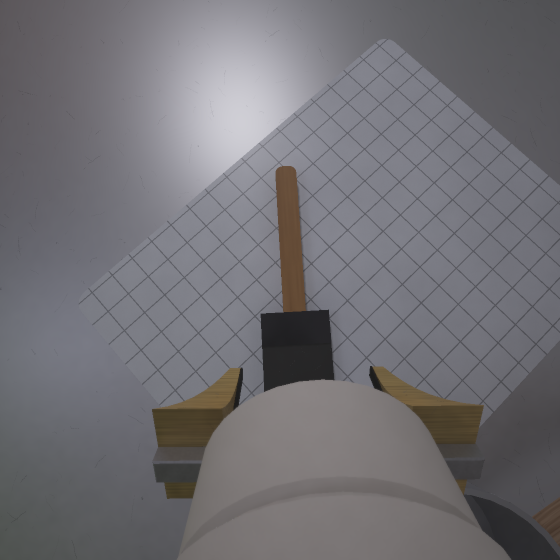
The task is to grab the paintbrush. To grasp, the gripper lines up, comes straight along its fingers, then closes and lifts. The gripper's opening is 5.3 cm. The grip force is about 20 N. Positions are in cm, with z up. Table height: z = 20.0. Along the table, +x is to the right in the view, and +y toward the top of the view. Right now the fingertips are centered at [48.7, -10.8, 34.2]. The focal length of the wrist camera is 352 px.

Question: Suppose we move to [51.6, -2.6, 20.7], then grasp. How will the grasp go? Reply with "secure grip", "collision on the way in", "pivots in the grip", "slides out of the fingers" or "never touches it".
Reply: collision on the way in

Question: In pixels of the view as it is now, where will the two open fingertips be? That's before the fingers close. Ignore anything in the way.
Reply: [297, 257] and [360, 256]

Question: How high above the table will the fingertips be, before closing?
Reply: 0.7 cm

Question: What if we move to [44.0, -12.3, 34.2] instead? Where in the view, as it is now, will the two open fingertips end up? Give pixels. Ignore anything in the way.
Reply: [129, 409] and [257, 408]

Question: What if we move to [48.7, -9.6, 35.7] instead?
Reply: [239, 343] and [378, 341]
